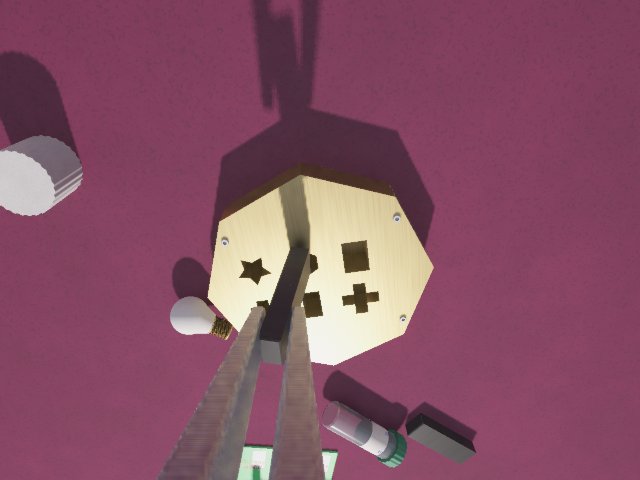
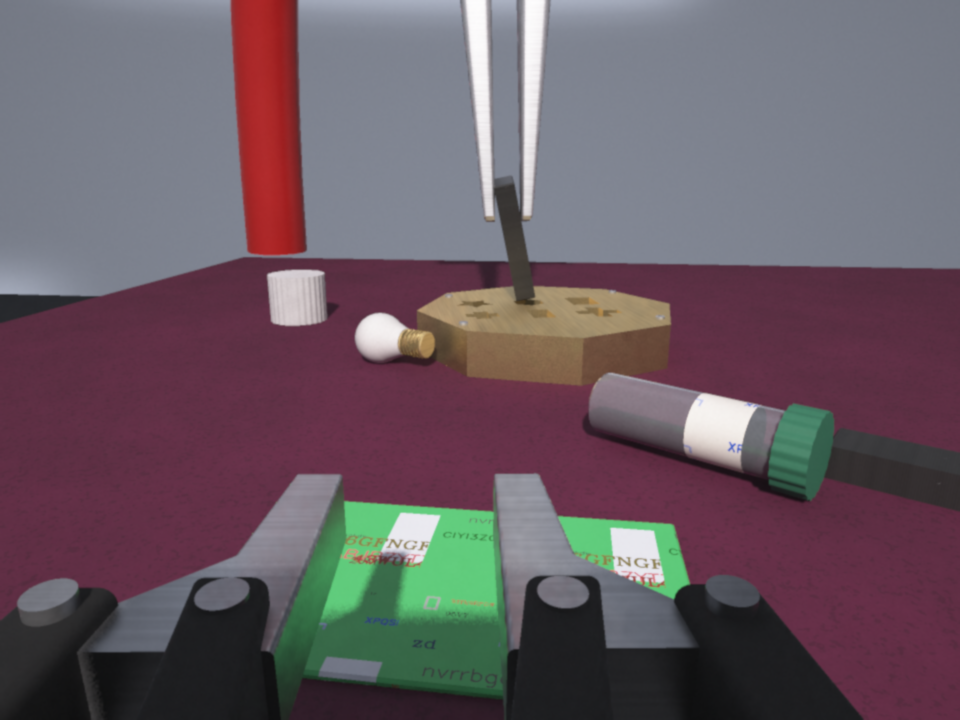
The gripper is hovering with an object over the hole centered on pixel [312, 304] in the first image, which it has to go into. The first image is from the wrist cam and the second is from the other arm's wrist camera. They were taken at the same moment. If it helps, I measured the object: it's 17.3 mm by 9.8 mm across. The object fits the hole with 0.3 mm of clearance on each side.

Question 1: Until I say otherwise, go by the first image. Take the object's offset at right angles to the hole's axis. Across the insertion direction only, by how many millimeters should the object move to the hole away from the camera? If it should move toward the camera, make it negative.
+32 mm
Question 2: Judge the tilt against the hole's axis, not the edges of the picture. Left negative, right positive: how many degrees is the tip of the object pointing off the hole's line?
12°
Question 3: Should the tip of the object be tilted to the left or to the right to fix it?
The tip should be tilted to the left.
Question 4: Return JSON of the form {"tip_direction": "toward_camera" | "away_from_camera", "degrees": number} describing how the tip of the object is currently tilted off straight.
{"tip_direction": "toward_camera", "degrees": 12}
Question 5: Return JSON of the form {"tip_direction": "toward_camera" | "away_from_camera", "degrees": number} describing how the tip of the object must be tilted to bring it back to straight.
{"tip_direction": "away_from_camera", "degrees": 12}
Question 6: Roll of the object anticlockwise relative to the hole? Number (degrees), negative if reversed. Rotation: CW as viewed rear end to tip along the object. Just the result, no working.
-8
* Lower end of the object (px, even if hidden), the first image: [301, 259]
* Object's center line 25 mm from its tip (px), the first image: [289, 294]
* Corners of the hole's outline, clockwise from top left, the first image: [300, 293], [319, 291], [323, 316], [305, 318]
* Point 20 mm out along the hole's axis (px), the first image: [312, 328]
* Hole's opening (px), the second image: [541, 313]
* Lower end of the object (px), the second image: [524, 293]
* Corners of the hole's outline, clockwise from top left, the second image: [526, 309], [547, 309], [556, 317], [534, 317]
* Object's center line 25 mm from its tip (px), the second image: [515, 247]
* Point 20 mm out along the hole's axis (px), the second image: [542, 270]
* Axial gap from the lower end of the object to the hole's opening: 3 mm
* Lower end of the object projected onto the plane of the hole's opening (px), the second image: [524, 300]
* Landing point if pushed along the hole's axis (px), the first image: [301, 255]
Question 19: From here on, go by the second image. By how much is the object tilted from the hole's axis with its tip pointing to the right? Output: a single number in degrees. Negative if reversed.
11
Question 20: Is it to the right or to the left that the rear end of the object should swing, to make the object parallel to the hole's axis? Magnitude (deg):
11° right
